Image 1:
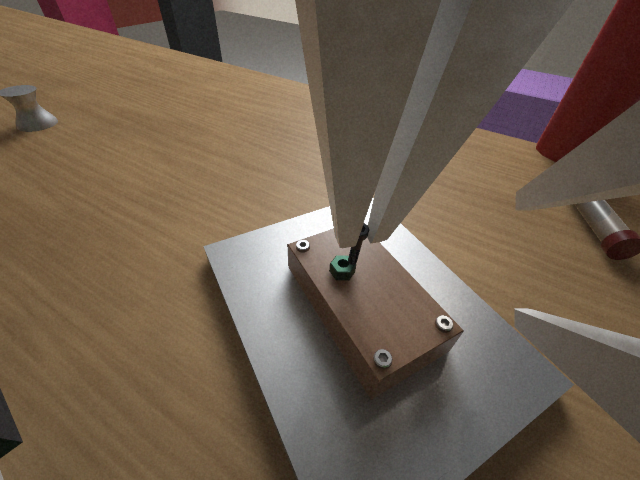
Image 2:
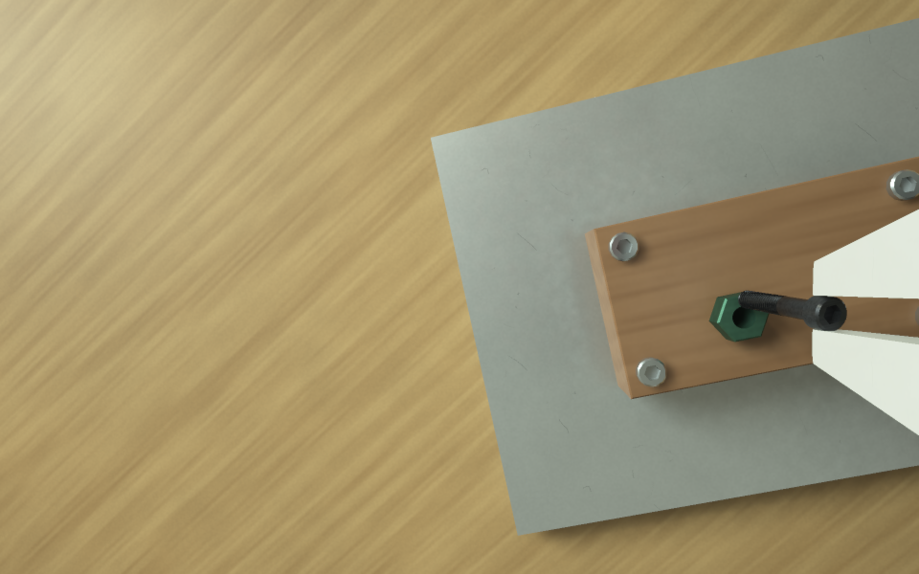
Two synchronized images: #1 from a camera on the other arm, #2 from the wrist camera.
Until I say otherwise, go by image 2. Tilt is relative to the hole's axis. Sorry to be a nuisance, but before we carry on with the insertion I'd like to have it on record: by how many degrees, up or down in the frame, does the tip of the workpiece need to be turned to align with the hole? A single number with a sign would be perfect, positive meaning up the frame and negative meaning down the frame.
-2°

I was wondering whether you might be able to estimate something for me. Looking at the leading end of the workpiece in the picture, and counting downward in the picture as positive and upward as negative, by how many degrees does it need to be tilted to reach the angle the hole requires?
+2°

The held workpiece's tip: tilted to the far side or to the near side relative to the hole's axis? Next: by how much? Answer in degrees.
Near side, 13°

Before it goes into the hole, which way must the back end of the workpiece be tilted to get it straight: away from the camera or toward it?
The back end must be tilted 13° toward the camera.
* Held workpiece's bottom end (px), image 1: [352, 261]
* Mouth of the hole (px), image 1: [343, 263]
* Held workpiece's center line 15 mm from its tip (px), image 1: [357, 242]
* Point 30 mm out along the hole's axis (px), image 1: [350, 207]
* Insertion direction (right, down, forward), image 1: [-0.05, 0.71, 0.71]
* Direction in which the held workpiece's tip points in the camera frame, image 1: [-0.05, 0.52, 0.85]
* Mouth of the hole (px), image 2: [743, 317]
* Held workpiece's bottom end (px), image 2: [746, 299]
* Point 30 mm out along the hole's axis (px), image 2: [816, 331]
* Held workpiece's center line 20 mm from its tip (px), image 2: [814, 311]
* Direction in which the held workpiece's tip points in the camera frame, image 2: [-0.13, -0.08, 0.99]
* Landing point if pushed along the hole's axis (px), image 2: [745, 299]
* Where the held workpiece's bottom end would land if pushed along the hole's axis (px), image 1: [352, 261]

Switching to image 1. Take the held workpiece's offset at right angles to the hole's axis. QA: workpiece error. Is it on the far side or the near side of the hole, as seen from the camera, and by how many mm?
Far side, 1.6 mm
